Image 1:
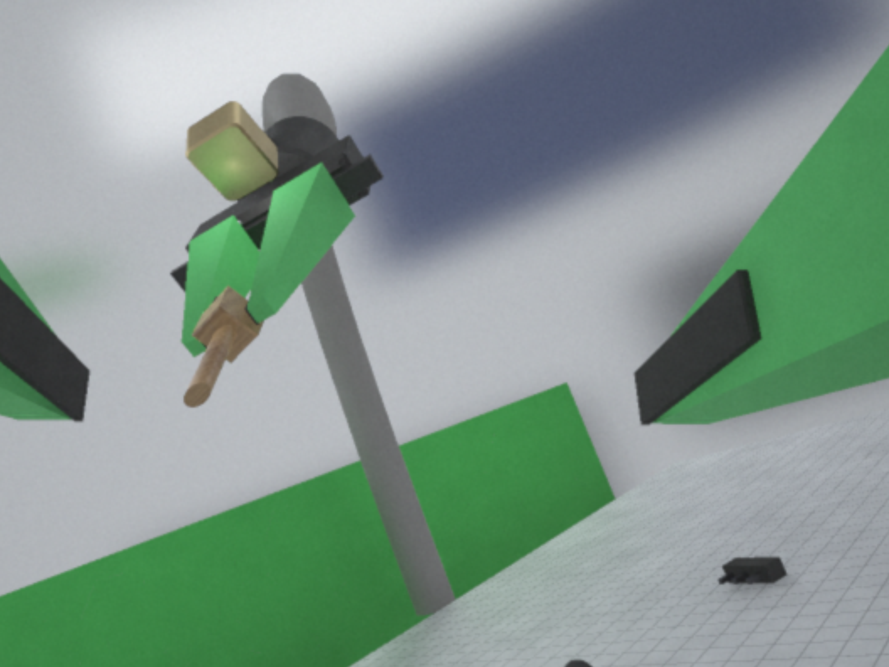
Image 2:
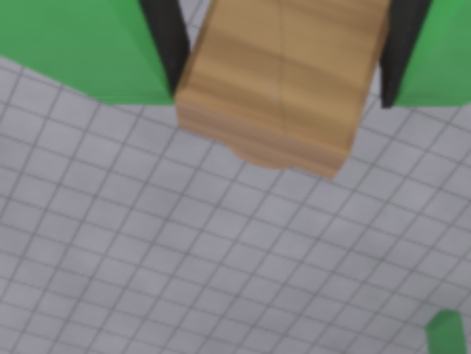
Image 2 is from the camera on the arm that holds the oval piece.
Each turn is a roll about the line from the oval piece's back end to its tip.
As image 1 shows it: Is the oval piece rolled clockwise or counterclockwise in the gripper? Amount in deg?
18 deg counterclockwise
